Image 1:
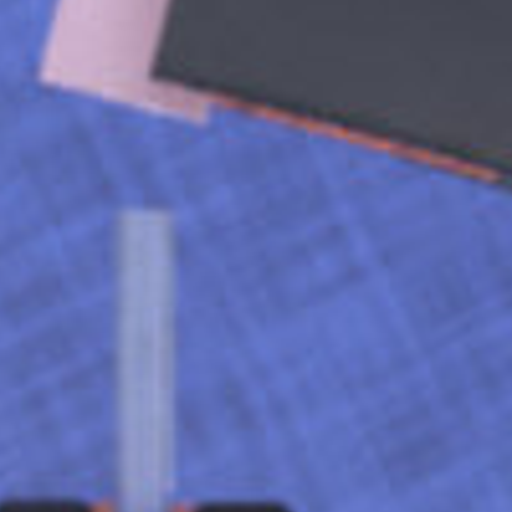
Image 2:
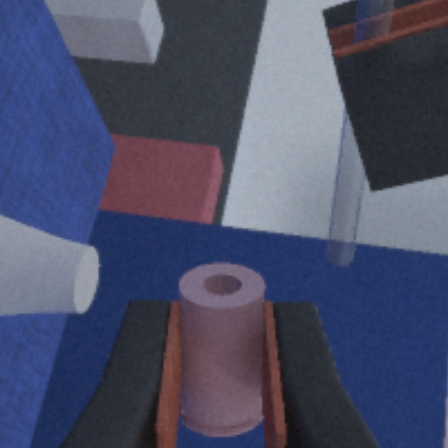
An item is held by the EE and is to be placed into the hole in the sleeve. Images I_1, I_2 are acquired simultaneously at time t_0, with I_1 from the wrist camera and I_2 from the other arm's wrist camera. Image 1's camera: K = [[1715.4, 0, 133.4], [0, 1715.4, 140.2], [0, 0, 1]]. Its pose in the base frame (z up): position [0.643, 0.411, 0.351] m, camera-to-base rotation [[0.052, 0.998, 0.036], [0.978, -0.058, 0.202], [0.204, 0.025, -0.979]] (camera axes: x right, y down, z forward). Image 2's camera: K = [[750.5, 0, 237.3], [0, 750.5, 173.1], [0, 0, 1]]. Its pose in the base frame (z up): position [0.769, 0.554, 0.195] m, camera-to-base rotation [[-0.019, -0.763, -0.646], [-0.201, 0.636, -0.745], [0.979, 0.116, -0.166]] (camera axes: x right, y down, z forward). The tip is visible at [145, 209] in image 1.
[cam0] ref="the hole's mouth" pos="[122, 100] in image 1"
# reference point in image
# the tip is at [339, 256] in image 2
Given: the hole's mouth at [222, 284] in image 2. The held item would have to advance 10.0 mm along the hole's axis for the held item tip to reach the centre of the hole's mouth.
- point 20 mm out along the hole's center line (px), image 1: [76, 277]
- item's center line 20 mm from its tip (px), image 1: [143, 421]
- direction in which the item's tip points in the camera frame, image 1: [0.01, -1.00, 0.01]
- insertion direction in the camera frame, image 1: [0.25, -0.97, 0.00]
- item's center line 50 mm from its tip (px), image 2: [370, 36]
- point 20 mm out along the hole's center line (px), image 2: [222, 201]
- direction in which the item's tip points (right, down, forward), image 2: [-0.02, 0.80, 0.60]
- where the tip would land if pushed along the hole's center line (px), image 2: [336, 298]
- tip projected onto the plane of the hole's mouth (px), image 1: [172, 107]
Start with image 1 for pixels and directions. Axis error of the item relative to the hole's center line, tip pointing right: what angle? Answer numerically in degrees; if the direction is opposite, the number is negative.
-14
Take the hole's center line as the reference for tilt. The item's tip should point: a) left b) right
b
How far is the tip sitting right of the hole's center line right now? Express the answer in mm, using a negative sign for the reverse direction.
5
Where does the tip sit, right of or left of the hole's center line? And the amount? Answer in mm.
right, 5 mm
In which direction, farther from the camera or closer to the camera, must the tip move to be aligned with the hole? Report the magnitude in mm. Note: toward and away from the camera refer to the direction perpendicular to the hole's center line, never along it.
farther, 24 mm
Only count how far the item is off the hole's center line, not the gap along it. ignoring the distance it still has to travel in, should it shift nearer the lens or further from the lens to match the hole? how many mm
further from the lens, 24 mm
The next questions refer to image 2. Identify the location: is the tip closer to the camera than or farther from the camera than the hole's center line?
closer
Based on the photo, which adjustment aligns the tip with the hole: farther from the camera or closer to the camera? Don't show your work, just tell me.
farther
